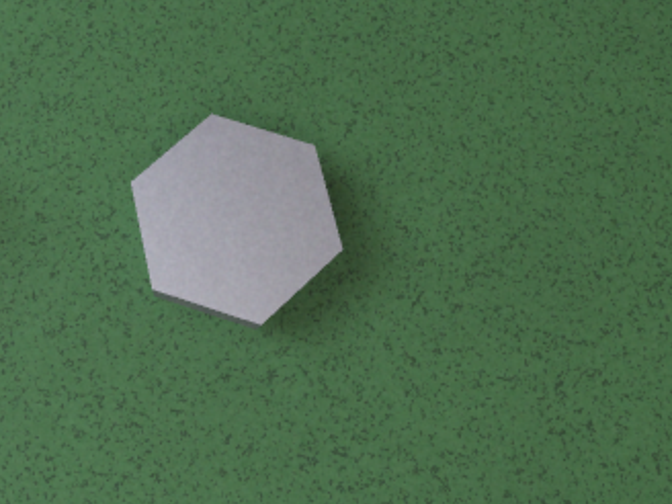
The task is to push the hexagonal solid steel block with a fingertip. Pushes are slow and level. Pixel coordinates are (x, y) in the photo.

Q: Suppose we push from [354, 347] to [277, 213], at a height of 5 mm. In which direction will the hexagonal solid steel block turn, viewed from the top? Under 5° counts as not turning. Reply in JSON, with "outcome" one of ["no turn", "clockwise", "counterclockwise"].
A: {"outcome": "counterclockwise"}
